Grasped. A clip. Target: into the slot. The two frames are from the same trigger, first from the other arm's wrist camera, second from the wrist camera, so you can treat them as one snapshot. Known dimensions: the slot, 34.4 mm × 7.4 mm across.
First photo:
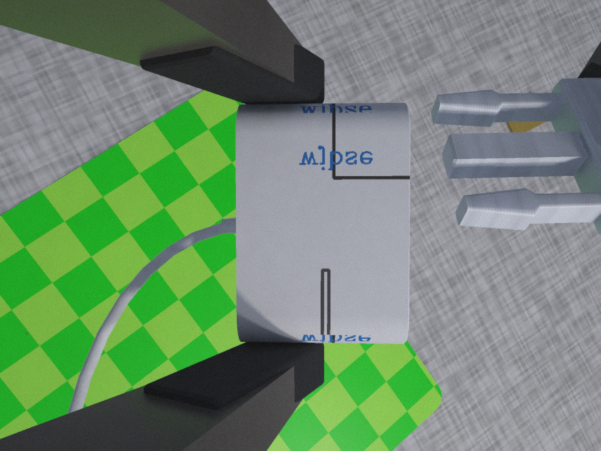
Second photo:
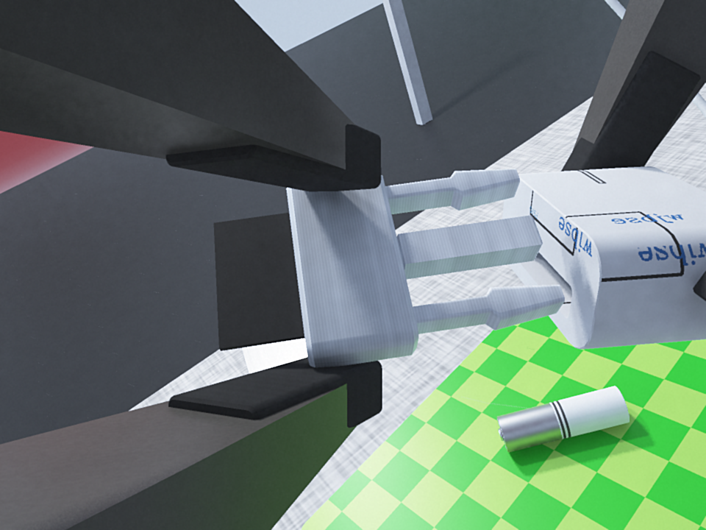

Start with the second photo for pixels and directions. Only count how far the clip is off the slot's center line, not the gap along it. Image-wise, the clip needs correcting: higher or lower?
Lower
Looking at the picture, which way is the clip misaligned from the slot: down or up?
Up
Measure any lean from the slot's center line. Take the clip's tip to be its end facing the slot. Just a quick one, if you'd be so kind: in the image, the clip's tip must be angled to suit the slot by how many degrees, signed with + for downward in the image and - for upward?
+4°
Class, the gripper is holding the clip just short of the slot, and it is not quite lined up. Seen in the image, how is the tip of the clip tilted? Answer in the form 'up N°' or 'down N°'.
up 4°
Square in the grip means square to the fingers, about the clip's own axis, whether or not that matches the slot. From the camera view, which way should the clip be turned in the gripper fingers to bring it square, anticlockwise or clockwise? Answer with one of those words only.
clockwise
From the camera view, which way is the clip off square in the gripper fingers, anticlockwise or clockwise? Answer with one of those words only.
anticlockwise
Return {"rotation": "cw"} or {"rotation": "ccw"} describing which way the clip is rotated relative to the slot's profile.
{"rotation": "cw"}
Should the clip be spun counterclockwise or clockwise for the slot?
Counterclockwise
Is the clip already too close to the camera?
Yes
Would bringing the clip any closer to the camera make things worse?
Yes
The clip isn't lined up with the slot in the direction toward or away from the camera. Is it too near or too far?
Too near
